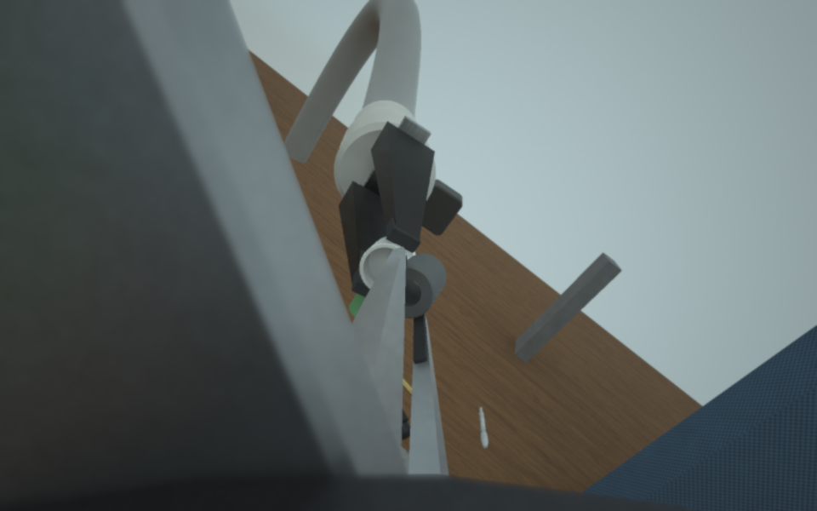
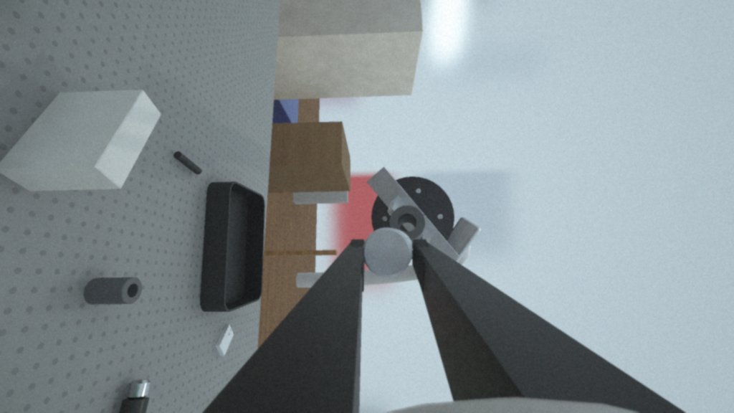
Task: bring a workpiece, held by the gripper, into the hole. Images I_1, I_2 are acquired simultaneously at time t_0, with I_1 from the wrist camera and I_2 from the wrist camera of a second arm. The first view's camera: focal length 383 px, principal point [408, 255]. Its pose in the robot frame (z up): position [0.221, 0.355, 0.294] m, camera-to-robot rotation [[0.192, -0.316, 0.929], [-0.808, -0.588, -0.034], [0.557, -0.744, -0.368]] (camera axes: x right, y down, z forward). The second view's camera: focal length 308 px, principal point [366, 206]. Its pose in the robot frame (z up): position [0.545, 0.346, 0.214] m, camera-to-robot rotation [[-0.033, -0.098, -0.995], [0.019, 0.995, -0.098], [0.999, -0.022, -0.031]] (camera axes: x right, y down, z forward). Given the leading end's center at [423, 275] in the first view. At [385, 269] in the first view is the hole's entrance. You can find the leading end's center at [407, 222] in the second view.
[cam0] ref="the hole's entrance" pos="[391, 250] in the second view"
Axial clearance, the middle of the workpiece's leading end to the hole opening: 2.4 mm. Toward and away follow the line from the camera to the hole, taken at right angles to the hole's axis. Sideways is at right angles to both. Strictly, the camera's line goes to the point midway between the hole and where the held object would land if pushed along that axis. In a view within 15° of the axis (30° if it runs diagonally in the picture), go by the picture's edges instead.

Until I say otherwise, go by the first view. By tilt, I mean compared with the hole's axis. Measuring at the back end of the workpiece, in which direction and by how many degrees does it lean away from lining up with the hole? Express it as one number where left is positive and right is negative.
+8.4°
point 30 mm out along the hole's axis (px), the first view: [371, 289]
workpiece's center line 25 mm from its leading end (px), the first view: [409, 290]
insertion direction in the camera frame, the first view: [0.11, -0.20, 0.97]
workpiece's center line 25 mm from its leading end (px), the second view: [407, 229]
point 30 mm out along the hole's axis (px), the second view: [396, 248]
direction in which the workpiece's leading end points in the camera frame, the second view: [-0.13, -0.23, -0.96]
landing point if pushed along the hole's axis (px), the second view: [406, 222]
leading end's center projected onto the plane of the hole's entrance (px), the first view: [424, 274]

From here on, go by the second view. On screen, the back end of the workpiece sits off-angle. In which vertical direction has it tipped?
Down

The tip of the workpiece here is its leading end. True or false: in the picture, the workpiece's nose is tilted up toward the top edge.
True
